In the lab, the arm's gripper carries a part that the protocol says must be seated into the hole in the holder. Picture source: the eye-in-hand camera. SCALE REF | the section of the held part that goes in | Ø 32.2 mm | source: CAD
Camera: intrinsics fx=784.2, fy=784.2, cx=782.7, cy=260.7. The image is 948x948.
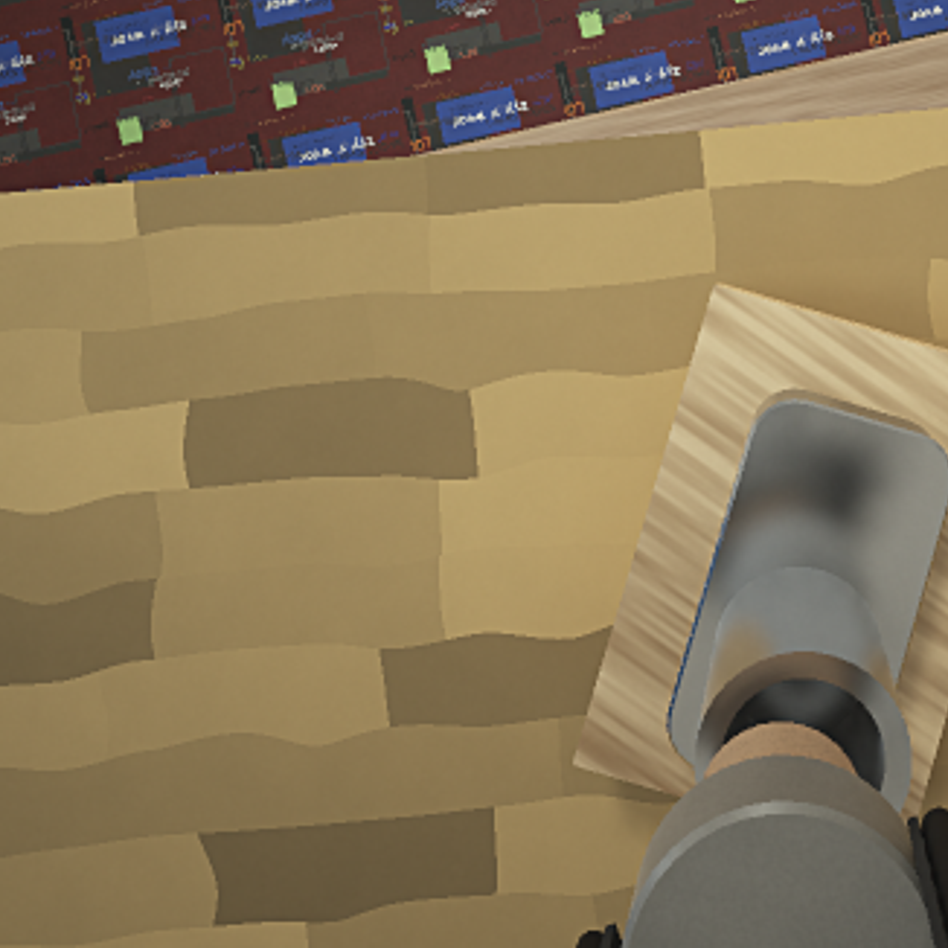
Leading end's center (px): [780, 808]
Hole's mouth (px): [803, 761]
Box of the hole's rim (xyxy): [721, 678, 885, 845]
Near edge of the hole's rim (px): [801, 678]
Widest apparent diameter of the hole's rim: 167 px
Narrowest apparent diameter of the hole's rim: 163 px
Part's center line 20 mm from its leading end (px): [781, 887]
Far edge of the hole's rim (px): [805, 845]
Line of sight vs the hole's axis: 31°
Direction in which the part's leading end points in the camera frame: [-0.01, 0.07, 1.00]
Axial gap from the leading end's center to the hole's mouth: 10.9 mm
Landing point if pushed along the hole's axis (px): [780, 771]

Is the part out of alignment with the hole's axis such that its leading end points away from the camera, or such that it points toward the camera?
Away

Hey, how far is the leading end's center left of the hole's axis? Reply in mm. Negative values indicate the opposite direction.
4.5

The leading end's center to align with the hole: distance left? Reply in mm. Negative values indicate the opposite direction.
-4.5

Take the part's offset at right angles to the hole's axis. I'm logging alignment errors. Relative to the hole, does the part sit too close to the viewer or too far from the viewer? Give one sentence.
It sits too far from the viewer.
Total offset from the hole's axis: 4.9 mm
